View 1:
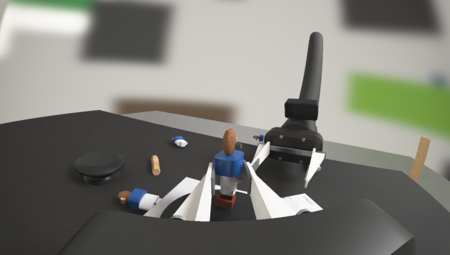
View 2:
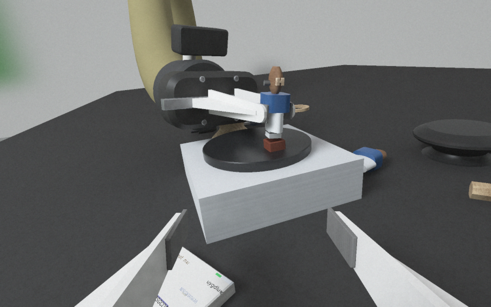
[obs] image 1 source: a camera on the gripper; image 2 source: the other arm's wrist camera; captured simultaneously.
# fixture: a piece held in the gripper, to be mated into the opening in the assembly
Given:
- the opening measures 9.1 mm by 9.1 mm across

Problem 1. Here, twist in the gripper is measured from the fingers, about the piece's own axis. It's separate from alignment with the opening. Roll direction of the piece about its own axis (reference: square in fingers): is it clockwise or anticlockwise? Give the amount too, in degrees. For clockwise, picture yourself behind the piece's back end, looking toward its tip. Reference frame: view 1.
Can't tell exactly from this view: somewhere between 37° clockwise and 5° clockwise. A closer look or another angle would help.
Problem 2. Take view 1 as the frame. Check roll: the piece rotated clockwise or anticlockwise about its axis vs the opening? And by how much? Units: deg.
Can't tell exactly from this view: probably between 30° clockwise and 2° anticlockwise. I'd look again from closer, or from another side.
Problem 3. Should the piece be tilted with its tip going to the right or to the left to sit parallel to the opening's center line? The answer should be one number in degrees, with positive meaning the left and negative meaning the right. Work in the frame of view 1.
6
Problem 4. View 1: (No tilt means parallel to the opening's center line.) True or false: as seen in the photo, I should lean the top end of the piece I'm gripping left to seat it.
False
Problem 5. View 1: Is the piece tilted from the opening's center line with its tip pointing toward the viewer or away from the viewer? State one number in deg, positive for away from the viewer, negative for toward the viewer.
-1
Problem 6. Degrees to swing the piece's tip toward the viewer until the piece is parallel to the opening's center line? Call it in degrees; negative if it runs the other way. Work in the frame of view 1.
-1
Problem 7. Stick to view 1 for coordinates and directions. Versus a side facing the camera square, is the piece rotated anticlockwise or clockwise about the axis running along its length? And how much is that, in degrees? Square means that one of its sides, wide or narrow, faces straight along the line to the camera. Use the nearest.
Unclear from this view: somewhere between 44° clockwise and 9° clockwise. I'd look again from closer, or from another side.
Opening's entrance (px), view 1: [226, 196]
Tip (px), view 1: [229, 192]
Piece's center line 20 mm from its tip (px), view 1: [229, 168]
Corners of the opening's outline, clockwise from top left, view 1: [222, 191], [233, 194], [231, 200], [218, 197]
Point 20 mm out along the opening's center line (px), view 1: [229, 172]
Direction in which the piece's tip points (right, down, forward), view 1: [0.01, 0.99, 0.17]
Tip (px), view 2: [273, 136]
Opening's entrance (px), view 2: [274, 139]
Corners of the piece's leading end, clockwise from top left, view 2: [265, 135], [276, 135], [280, 138], [269, 138]
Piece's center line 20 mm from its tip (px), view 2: [274, 108]
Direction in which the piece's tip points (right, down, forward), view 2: [-0.01, 0.95, 0.32]
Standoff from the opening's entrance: 3 mm
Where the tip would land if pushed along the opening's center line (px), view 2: [273, 140]
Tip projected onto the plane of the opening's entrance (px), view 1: [228, 195]
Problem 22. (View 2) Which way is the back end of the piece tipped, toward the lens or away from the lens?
Away from the lens
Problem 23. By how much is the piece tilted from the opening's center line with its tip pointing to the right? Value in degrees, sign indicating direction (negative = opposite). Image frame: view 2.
-6
